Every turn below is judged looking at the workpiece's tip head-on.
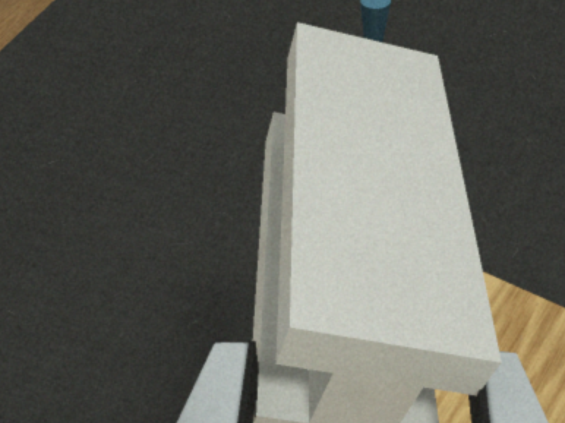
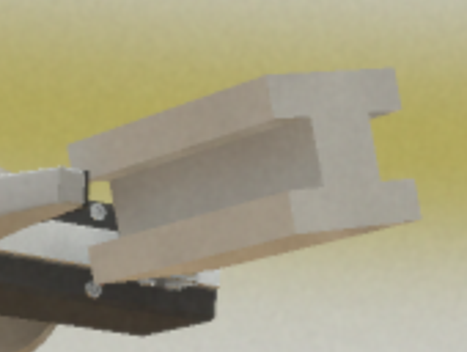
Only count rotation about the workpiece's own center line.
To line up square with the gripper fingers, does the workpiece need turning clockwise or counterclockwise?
clockwise

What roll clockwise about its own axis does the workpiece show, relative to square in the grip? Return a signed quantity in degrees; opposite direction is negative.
-16

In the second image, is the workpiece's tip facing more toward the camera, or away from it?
toward
